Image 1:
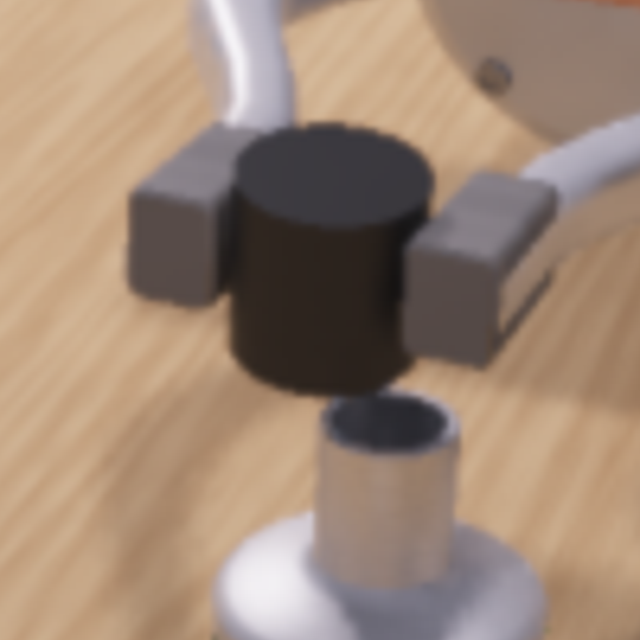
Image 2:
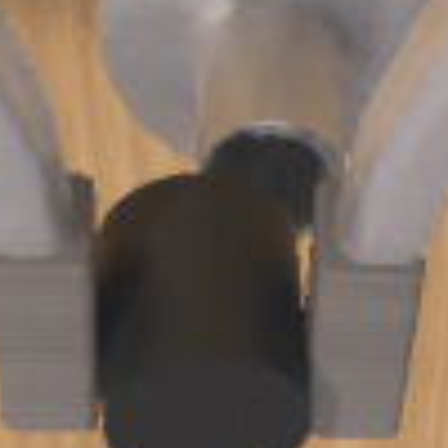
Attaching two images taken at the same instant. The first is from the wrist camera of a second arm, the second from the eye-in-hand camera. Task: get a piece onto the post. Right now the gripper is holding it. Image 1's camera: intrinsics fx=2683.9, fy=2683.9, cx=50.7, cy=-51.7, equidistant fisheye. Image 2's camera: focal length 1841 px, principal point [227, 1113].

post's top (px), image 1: [389, 420]
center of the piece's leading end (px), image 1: [323, 344]
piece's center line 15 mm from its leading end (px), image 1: [331, 208]
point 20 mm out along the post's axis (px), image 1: [399, 228]
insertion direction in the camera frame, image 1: [0.01, 0.94, 0.33]
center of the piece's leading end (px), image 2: [195, 245]
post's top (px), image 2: [270, 187]
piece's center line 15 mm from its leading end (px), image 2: [205, 389]
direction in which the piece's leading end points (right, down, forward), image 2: [-0.06, -0.96, 0.26]
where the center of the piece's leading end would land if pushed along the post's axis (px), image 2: [196, 188]
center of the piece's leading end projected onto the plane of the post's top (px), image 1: [321, 407]

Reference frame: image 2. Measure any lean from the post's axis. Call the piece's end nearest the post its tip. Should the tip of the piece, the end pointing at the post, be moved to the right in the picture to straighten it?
Yes

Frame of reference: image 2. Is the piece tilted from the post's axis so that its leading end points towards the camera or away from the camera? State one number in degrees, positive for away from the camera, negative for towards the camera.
-6

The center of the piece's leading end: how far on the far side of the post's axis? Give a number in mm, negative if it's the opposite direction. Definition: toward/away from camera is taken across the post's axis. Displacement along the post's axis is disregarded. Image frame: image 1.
+2.0

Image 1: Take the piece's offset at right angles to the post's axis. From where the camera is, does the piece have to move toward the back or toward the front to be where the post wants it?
front
